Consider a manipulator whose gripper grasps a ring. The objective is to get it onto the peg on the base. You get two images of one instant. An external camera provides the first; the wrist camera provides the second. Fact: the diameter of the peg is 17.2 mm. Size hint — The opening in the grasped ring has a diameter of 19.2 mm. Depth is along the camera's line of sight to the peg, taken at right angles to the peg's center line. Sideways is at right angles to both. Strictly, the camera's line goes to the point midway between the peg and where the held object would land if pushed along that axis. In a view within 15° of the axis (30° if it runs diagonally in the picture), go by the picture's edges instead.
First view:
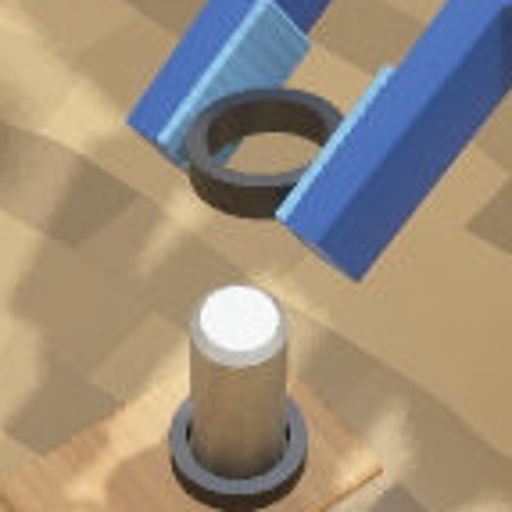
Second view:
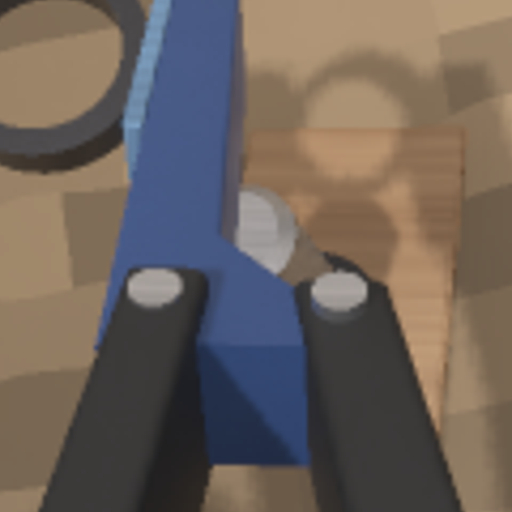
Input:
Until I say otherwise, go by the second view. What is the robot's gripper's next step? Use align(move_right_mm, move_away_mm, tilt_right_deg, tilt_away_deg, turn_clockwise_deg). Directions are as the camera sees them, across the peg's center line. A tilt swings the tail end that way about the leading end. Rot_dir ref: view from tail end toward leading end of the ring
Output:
align(5.1, -4.3, -6, 14, 0)
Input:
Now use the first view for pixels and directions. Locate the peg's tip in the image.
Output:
[239, 318]
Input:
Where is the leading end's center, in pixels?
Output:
[269, 170]
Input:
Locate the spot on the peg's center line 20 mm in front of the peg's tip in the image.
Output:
[239, 249]
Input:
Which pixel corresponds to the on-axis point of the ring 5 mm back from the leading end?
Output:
[267, 144]
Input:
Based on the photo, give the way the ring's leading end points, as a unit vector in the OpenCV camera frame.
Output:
[0.04, 0.74, 0.67]
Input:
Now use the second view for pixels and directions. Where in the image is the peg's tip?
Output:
[233, 233]
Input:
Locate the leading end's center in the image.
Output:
[49, 72]
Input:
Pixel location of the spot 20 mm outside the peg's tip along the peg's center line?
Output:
[184, 173]
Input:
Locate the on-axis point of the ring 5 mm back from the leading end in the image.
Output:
[40, 54]
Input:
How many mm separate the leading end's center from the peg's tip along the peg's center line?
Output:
48 mm
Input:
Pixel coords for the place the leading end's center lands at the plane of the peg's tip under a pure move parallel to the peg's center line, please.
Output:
[188, 236]
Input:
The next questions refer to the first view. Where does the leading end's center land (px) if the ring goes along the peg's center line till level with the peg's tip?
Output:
[265, 342]
